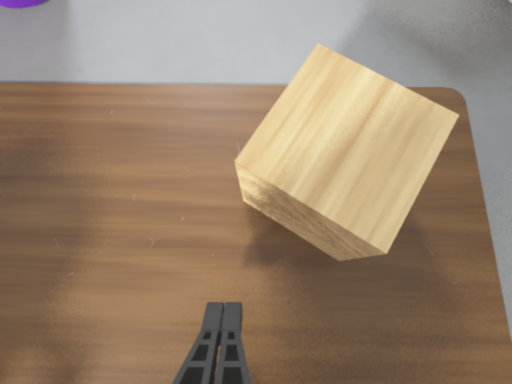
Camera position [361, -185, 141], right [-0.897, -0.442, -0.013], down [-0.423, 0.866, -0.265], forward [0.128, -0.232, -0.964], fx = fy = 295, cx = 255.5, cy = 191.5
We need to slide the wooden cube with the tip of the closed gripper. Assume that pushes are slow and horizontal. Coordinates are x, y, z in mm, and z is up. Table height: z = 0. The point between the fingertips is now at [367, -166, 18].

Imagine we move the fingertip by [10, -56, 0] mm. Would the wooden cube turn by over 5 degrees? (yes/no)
yes

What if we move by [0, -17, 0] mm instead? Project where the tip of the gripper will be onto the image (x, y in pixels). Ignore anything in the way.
[244, 268]

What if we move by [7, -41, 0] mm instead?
[255, 208]
